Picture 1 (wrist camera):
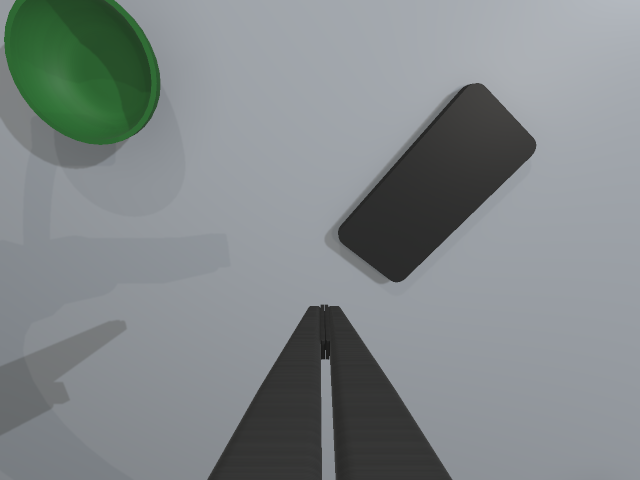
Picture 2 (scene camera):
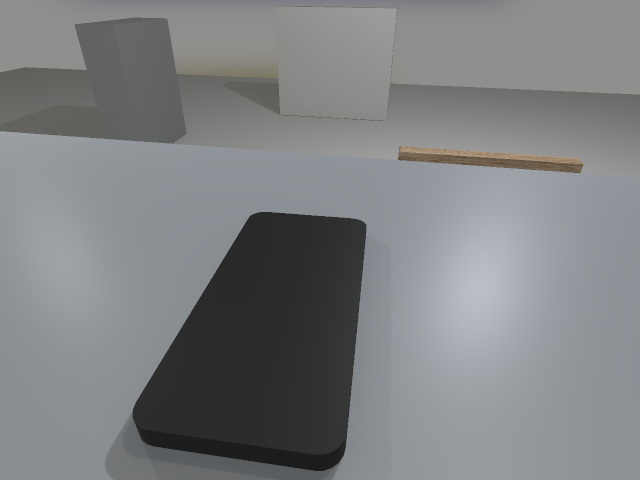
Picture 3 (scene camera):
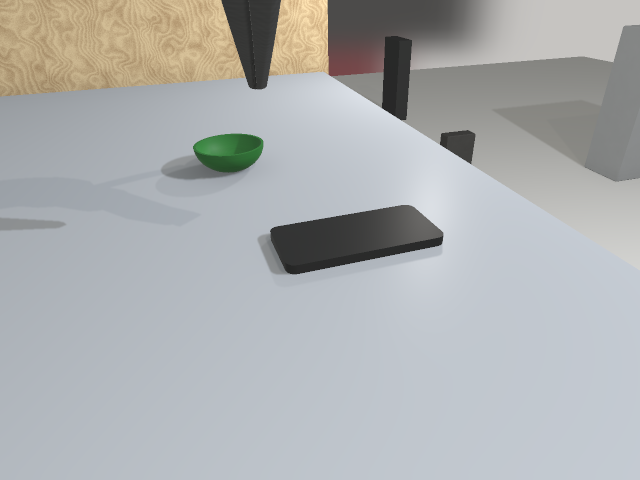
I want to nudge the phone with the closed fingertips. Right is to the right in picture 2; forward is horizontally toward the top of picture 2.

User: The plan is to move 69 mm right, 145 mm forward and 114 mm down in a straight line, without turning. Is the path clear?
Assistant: Yes.
